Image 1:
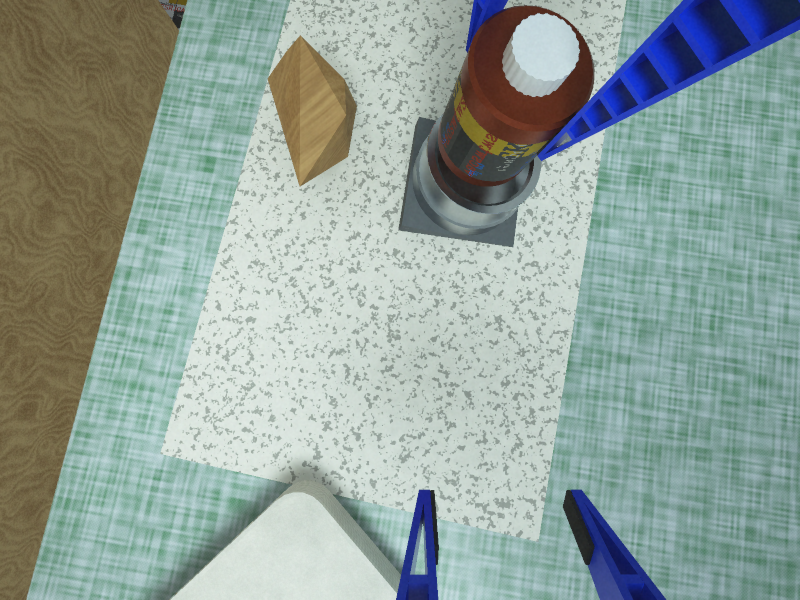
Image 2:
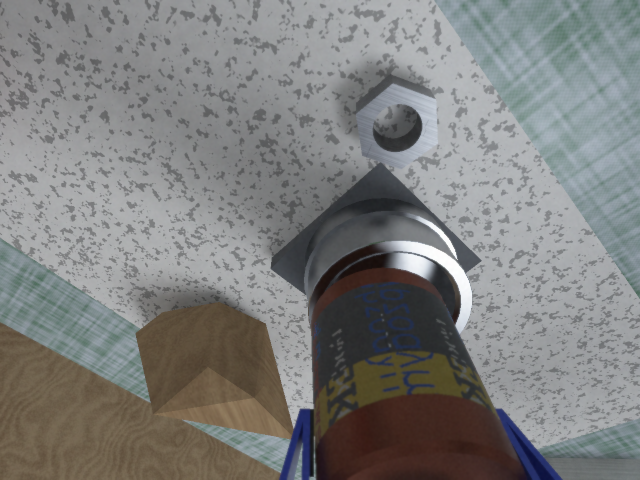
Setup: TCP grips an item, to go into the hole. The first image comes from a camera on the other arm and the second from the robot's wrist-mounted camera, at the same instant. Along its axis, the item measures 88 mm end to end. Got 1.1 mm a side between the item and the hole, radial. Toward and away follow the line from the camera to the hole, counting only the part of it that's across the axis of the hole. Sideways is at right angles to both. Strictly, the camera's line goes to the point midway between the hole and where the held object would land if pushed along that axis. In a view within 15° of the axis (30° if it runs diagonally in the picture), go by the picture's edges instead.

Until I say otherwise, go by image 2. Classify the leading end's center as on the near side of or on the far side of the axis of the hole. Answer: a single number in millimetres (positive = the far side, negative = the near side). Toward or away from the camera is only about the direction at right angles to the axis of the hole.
-3.2

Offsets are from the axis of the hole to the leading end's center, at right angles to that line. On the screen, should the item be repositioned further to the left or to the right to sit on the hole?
It should be repositioned further to the right.

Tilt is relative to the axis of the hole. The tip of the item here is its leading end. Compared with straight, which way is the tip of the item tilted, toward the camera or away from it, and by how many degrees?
Toward the camera, 4°

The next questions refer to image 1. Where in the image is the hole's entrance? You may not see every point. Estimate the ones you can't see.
(485, 156)

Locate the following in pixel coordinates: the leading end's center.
(483, 141)

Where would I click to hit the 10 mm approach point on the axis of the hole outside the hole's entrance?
(490, 148)

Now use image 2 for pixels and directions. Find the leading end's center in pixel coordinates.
(376, 318)

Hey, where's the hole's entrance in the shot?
(389, 312)

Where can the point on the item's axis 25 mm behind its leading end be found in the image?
(387, 363)

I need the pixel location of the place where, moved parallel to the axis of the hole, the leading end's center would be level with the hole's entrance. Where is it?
(374, 310)

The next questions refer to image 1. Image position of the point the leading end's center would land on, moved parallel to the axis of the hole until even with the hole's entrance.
(480, 145)

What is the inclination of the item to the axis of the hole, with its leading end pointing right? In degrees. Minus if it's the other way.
0

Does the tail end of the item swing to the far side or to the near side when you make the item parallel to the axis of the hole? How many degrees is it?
4° to the far side

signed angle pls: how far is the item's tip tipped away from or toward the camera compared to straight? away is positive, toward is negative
+4°
